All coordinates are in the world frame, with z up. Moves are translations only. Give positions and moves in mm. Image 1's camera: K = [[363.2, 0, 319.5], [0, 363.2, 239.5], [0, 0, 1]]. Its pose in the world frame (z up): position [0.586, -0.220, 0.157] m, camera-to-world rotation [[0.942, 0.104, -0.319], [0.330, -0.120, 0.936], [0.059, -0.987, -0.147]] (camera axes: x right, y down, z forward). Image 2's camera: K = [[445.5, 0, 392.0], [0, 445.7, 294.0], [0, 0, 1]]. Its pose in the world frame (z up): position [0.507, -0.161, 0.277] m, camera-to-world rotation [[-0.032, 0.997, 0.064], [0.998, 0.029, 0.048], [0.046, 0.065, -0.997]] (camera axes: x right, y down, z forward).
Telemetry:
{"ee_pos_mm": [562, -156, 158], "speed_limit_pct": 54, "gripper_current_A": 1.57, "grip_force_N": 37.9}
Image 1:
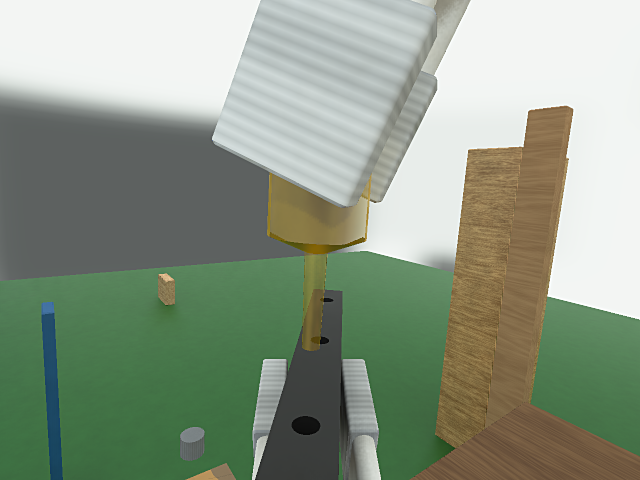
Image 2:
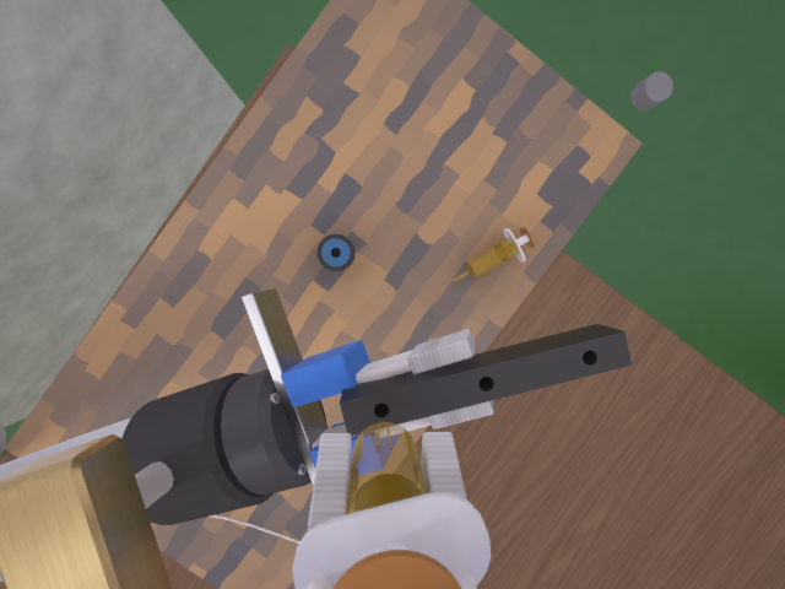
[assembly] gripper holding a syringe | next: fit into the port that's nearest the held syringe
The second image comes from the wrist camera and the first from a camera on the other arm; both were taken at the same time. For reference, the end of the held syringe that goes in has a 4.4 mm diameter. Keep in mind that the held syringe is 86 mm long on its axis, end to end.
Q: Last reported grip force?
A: 37.9 N
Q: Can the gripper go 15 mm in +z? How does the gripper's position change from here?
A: [0, 0, 15]
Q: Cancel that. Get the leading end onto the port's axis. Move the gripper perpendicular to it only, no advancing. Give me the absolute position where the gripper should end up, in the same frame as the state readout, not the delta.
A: [562, -156, 158]
